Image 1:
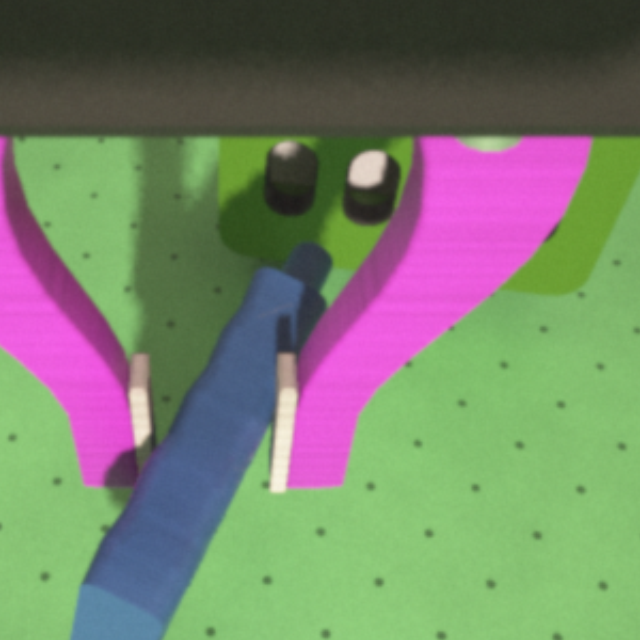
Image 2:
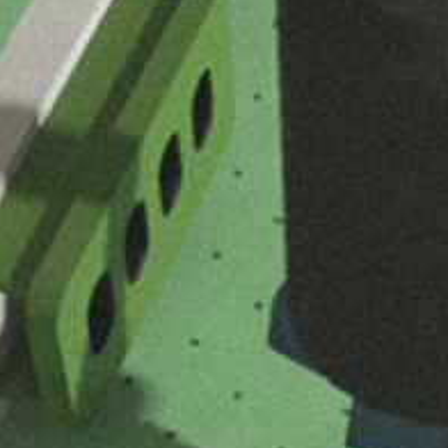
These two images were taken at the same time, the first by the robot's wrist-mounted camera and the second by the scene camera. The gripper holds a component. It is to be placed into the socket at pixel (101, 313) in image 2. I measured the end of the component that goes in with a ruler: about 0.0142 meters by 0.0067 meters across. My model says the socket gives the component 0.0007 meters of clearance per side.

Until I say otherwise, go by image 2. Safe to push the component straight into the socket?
No. Tilt the component's rear end 12° toward the top of the picture and 7° away from the viewer, pivoting on its tip. Roll it 12° anticlockwise, as seen from its rear end. Shift the component 7.9 mm toward the bottom of the picture and 1.7 mm away from the viewer. Then push it straight in.
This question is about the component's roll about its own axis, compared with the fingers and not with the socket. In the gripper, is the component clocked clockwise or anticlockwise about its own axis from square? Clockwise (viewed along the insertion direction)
clockwise
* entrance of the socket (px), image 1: [290, 180]
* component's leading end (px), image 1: [306, 272]
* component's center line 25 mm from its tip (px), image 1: [243, 390]
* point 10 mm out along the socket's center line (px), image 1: [282, 219]
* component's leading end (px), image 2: [280, 311]
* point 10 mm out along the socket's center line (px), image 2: [162, 331]
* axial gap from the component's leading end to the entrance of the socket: 27.1 mm
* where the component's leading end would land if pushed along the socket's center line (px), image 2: [112, 263]
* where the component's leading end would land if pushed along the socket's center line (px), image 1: [326, 159]
